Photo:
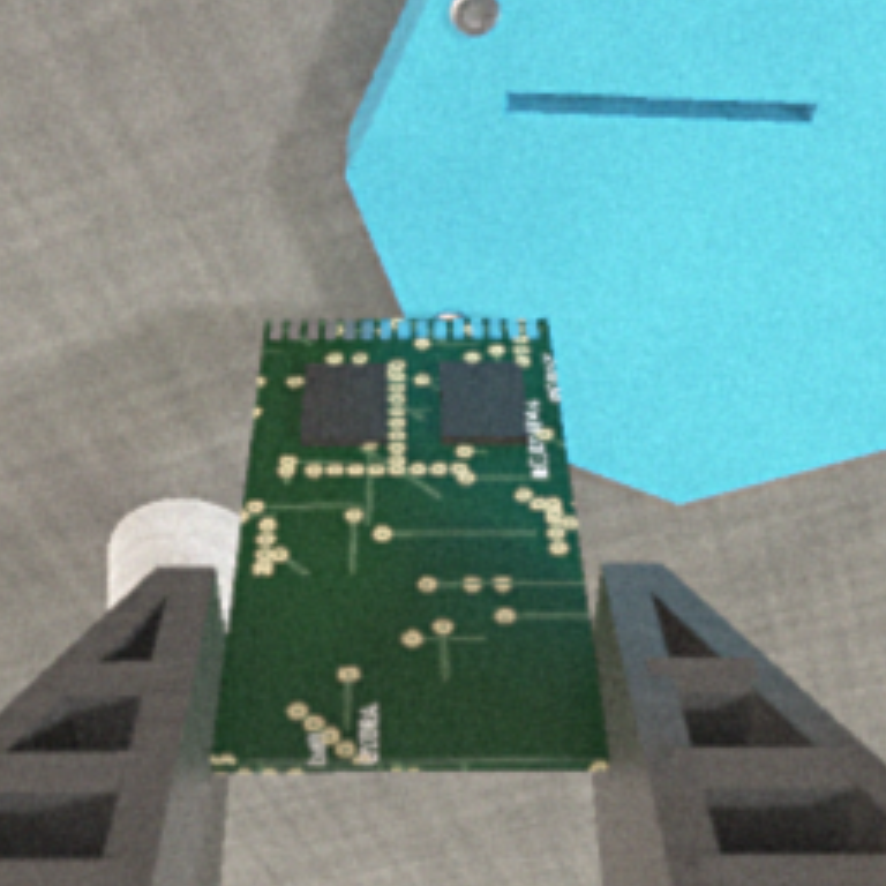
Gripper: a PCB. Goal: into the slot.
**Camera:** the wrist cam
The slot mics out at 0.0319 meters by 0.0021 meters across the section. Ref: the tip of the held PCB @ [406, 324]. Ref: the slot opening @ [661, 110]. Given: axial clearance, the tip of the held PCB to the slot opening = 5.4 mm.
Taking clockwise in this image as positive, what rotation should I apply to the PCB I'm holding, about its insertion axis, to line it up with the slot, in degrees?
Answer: +3°
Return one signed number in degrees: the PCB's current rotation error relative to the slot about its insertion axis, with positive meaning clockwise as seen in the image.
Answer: -3
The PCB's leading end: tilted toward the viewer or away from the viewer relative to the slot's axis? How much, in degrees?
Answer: 0°
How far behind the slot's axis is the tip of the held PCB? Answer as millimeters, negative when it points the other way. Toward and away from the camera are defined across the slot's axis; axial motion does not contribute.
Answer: +17
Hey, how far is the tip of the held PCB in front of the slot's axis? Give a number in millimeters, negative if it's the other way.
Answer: -17
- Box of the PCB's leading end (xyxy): [265, 316, 548, 331]
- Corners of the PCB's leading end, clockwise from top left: [265, 319], [548, 316], [547, 328], [266, 331]
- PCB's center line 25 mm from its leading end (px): [407, 466]
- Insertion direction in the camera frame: [0.00, -0.71, 0.70]
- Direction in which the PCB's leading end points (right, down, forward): [0.00, -0.71, 0.70]
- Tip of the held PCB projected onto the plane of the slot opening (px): [406, 297]
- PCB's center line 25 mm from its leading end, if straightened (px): [407, 466]
